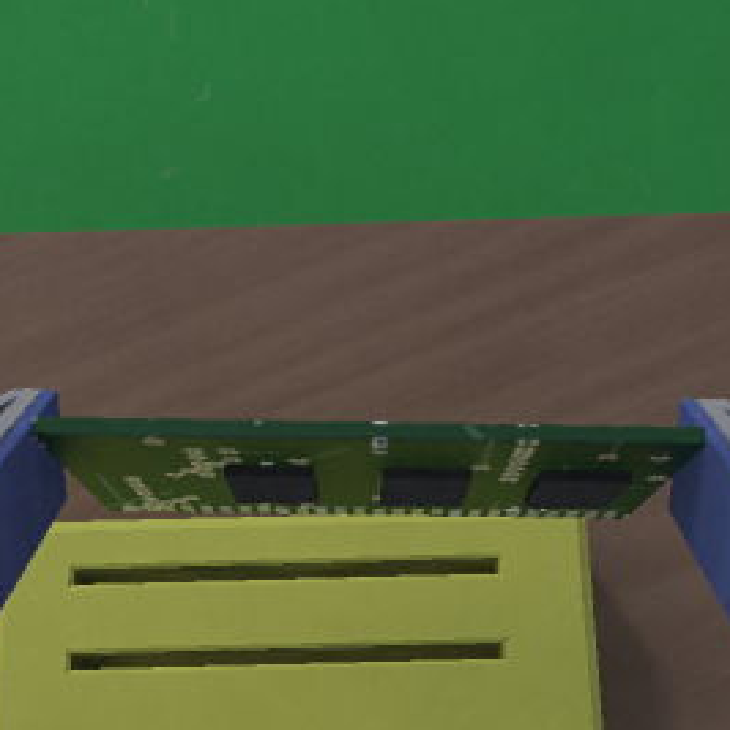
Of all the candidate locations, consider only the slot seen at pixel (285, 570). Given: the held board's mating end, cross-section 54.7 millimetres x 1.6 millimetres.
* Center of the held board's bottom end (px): [366, 507]
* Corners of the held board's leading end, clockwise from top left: [117, 496], [616, 504], [617, 519], [116, 511]
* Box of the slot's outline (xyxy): [75, 557, 497, 584]
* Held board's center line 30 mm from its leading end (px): [367, 433]
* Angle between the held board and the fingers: 36 degrees
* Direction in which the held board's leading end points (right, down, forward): [0.02, 0.27, 0.96]
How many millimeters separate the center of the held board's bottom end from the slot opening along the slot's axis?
Hard to tell from nearly end-on: probably 20 to 36 mm. A side view would settle it.
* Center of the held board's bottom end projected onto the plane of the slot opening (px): [365, 552]
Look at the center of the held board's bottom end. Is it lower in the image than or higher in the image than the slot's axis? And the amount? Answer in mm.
Higher, 2.4 mm
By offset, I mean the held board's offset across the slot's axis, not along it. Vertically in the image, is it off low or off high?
High
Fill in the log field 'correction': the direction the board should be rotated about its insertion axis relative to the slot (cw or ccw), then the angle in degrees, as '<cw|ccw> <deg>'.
ccw 3
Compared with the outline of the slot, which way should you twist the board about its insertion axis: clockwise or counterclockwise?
Twist it counterclockwise.
